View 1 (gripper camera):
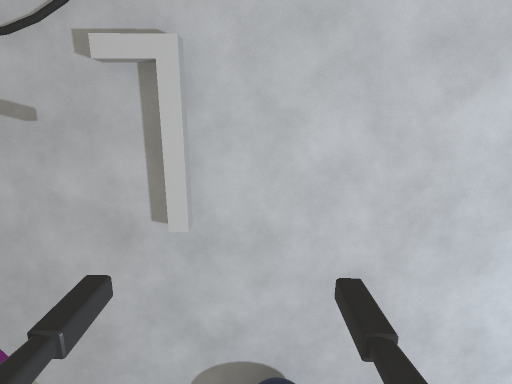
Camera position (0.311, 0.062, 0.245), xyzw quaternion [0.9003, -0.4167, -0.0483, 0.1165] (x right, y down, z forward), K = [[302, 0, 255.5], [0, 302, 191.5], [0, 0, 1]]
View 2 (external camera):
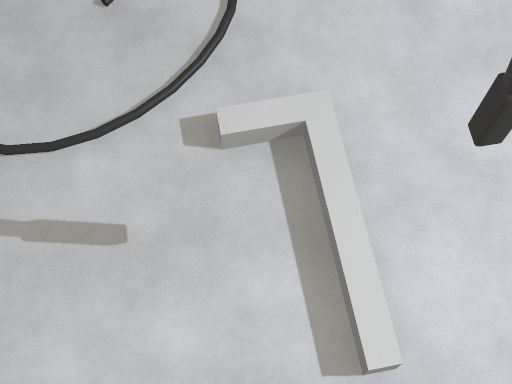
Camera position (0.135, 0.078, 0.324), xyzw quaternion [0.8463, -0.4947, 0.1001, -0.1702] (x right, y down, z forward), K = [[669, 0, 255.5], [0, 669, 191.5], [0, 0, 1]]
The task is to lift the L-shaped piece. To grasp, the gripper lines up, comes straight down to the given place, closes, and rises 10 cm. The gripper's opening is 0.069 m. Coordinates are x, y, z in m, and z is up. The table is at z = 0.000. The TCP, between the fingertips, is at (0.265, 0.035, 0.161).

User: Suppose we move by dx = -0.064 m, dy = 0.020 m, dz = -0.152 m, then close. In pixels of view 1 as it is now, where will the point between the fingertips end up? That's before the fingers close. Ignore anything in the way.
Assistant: (174, 224)

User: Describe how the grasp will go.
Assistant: It's held firmly, and lifts cleanly.

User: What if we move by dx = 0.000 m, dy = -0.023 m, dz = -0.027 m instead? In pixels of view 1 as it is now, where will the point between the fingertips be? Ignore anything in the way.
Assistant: (273, 282)

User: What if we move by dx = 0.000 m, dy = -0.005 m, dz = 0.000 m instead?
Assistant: (236, 296)
